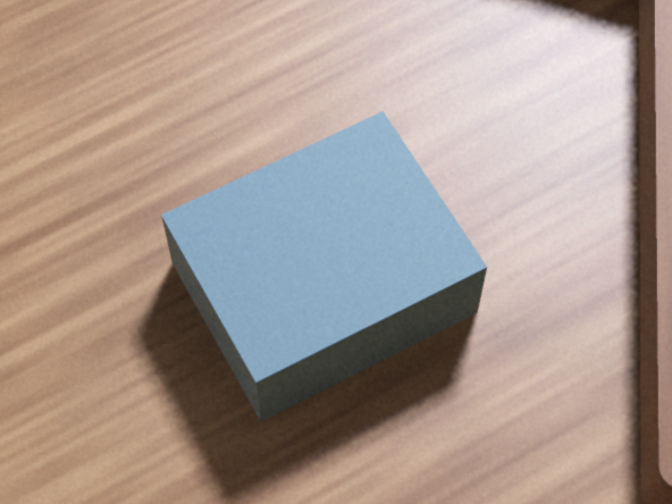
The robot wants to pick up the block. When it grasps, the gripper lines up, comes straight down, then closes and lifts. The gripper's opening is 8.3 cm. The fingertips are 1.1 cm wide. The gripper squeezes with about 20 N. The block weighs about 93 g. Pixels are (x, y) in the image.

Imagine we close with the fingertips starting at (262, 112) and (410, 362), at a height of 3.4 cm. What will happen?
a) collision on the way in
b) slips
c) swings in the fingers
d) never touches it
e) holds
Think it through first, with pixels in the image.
Way in: clear.
Between the pads: nothing. They close 0.6 cm short of it.
Answer: d
